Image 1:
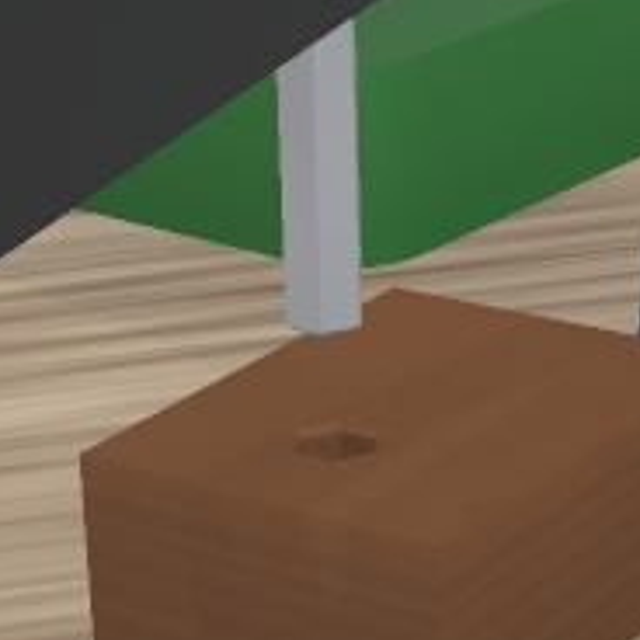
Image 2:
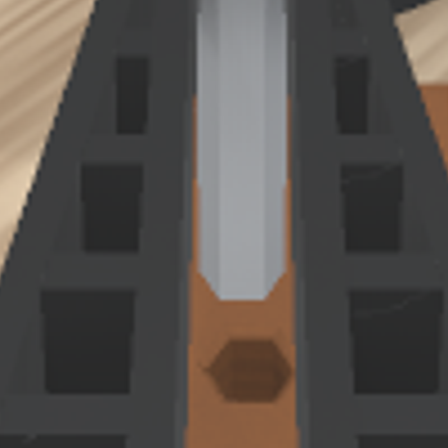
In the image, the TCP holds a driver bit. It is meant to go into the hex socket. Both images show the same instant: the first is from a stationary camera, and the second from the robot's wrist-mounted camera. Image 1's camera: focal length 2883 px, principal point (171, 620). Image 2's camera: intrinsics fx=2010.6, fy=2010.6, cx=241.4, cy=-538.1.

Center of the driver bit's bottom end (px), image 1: (324, 323)
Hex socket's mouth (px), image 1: (336, 440)
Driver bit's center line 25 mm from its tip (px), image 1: (316, 69)
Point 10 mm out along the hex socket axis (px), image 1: (333, 345)
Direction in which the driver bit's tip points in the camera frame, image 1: [0.05, 0.90, 0.43]
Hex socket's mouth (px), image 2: (250, 363)
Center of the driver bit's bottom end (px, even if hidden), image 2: (241, 274)
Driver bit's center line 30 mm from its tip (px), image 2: (241, 28)
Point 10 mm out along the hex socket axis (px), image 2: (251, 290)
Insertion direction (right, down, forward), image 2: [0.00, 0.90, 0.43]
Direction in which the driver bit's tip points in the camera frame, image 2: [0.00, 0.90, 0.43]
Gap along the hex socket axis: 12.0 mm
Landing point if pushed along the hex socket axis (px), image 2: (241, 363)
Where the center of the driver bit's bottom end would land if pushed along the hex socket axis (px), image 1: (328, 438)
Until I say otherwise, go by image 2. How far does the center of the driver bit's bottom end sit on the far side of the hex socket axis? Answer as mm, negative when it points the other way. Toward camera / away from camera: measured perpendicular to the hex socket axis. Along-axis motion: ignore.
0.0
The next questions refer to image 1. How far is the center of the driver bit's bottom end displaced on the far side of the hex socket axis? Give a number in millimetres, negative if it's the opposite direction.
+0.6
